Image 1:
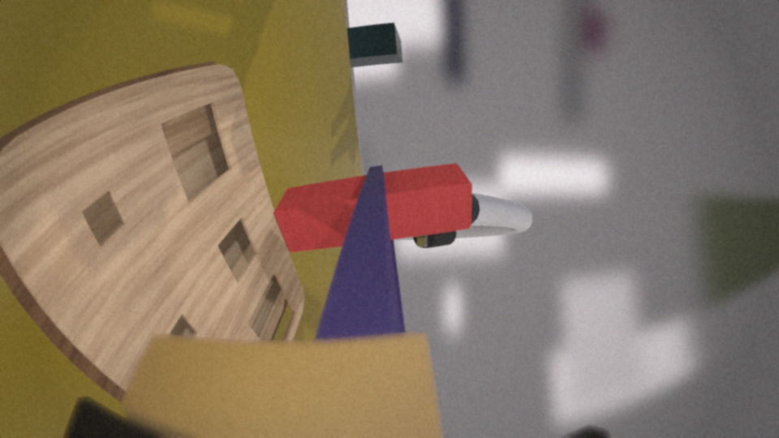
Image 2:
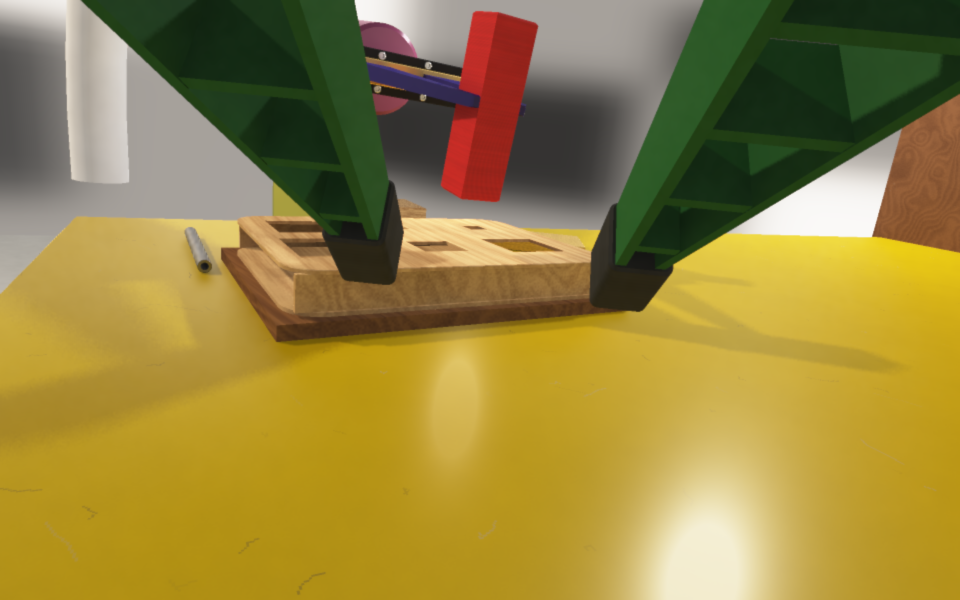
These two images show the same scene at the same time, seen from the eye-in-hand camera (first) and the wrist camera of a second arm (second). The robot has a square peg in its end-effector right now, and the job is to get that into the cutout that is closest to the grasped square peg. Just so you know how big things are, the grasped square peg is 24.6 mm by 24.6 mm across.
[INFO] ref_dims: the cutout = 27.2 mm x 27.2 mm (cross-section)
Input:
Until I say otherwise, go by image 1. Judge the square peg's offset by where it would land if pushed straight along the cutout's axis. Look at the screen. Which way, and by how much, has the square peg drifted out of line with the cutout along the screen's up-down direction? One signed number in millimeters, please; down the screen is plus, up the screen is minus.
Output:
-16 mm
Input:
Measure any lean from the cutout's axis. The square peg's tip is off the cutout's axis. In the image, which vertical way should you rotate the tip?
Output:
Up
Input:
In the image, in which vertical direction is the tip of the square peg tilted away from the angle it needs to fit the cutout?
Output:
Down
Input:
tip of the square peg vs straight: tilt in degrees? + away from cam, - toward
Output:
-5°
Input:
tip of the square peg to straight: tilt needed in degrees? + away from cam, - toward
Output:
+5°
